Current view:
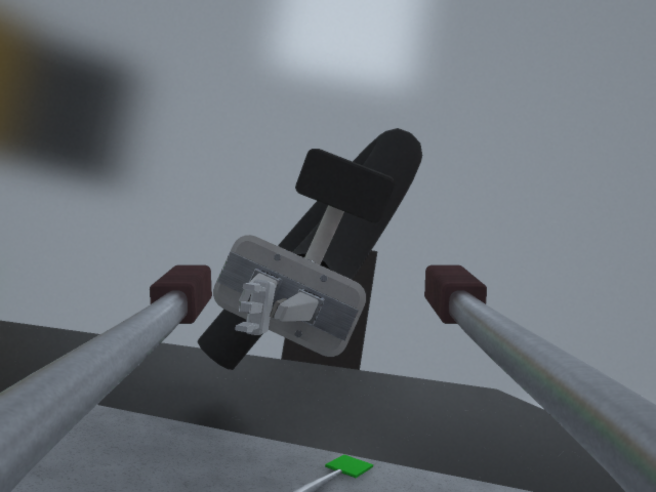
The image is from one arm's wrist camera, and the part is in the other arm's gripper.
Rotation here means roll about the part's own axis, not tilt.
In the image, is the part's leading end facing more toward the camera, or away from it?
Toward
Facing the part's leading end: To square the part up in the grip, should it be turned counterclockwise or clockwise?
Clockwise
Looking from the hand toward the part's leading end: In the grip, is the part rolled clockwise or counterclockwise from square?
Clockwise
